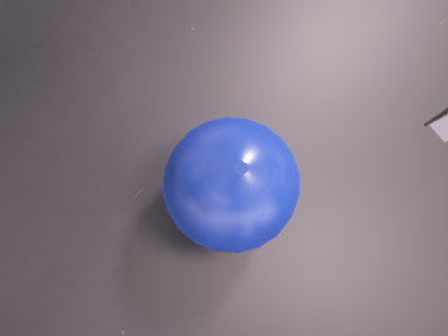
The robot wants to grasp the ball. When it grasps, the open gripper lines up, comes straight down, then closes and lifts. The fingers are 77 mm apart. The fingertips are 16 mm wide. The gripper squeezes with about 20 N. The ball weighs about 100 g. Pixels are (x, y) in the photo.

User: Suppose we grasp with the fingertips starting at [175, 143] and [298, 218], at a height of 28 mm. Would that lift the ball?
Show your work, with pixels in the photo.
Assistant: Way in: clear.
The fingers overlap it by 41 mm from their tips.
Width at the pads: 69 mm
Once gripped, the pads press on it head-on.
Weight: about 100 g
Center of mass: [229, 185], 6 mm horizontally from the middle of where it's gripped
The pads can hold that.
Answer: Yes.
